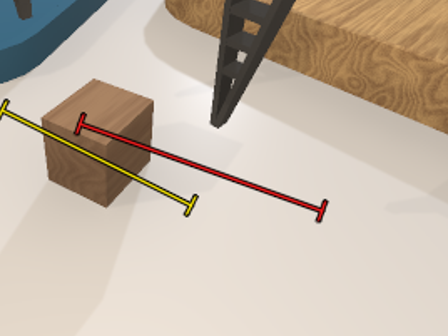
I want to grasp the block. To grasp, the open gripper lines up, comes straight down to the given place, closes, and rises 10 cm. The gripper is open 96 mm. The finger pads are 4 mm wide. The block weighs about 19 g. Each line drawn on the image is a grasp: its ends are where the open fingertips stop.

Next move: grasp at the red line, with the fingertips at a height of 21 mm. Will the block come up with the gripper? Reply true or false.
false
